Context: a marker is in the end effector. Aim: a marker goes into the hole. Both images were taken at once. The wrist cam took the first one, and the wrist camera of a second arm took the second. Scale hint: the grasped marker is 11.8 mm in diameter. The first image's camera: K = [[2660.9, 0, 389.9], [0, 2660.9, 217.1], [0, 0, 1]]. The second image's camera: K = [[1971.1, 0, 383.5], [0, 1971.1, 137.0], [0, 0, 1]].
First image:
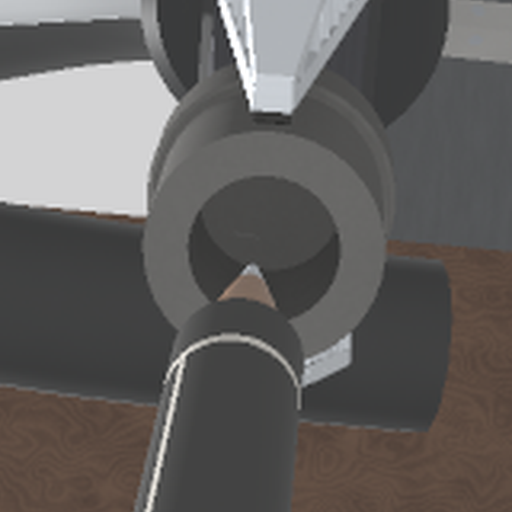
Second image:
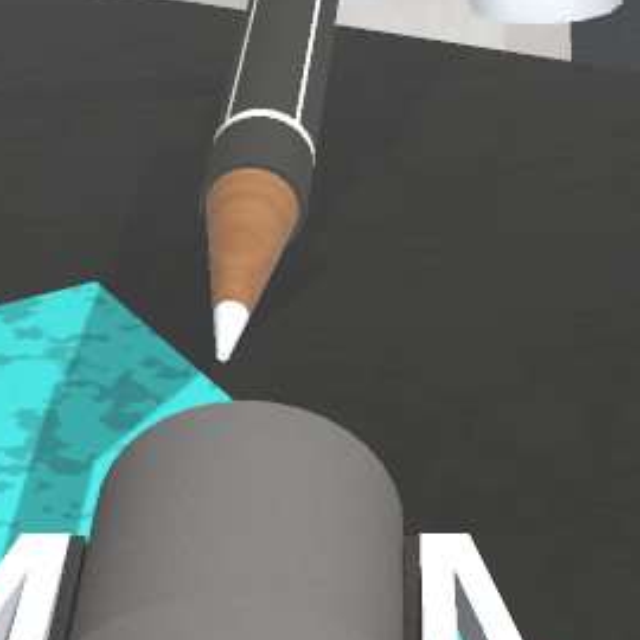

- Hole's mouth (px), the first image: [264, 250]
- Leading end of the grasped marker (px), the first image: [253, 270]
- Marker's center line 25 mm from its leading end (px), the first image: [240, 349]
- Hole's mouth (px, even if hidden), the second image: [249, 526]
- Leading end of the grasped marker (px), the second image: [222, 356]
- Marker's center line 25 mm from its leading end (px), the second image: [249, 223]
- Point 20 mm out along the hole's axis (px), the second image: [261, 390]
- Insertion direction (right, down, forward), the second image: [0.00, 0.47, -0.88]
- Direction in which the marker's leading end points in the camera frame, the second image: [-0.04, 0.48, -0.88]
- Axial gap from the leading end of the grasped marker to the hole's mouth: 24.9 mm
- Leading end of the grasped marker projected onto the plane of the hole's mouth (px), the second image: [202, 520]
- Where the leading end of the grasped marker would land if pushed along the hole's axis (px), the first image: [261, 214]
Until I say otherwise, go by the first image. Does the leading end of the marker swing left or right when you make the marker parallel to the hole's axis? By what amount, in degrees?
0.6 degrees left
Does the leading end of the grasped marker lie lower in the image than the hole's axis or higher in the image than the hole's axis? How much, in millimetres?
4.1 mm higher
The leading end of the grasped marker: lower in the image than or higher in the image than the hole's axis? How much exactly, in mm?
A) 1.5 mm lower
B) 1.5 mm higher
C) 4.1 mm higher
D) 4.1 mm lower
C
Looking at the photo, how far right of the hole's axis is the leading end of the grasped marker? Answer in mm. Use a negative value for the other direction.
-0.3
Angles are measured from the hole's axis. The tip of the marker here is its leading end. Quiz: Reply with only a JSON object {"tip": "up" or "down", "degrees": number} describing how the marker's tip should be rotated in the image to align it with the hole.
{"tip": "down", "degrees": 2.4}
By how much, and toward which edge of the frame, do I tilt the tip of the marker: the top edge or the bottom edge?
2.4° toward the bottom edge
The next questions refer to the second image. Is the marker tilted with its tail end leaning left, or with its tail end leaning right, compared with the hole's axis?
Right
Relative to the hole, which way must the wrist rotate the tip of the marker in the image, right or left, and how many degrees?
Right, 2.4 degrees
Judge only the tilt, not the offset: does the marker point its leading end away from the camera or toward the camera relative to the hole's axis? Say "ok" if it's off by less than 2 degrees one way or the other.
ok
